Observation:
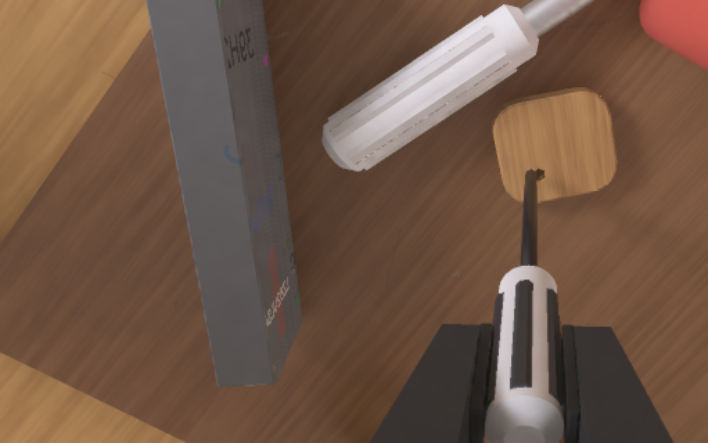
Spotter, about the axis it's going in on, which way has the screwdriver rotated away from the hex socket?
Clockwise
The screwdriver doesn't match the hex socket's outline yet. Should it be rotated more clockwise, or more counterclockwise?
It should be rotated more counterclockwise.
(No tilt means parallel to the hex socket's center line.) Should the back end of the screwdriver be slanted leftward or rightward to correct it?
It should be slanted rightward.
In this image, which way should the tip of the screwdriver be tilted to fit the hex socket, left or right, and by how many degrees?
Left, 6.8 degrees
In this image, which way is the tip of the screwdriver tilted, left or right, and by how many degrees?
Right, 6.8 degrees
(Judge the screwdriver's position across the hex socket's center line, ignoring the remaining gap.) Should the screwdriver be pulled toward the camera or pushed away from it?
pushed
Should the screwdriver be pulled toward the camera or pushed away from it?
pushed
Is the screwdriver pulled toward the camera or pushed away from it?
pulled
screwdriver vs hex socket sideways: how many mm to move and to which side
2.4 mm, right
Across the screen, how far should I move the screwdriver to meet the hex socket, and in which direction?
2.4 mm to the right
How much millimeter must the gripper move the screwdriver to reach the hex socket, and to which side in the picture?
2.4 mm to the right
